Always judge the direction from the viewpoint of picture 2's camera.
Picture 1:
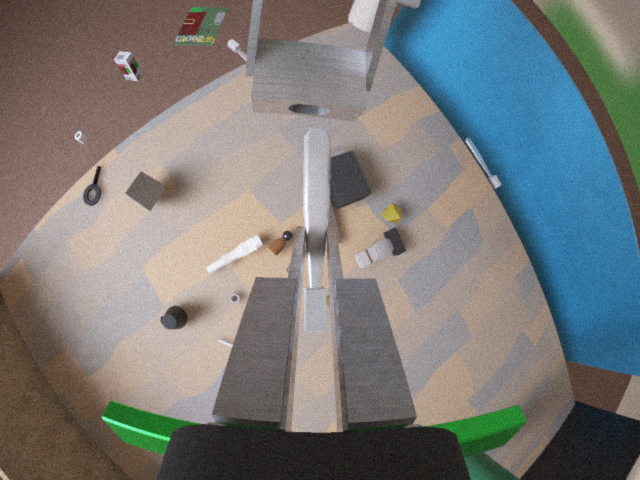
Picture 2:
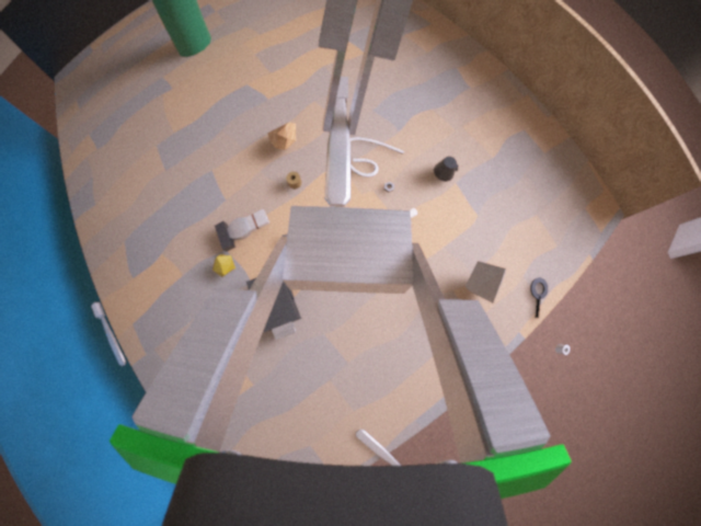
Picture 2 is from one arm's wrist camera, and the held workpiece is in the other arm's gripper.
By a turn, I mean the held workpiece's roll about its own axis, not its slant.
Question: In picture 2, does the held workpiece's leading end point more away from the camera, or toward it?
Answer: Toward
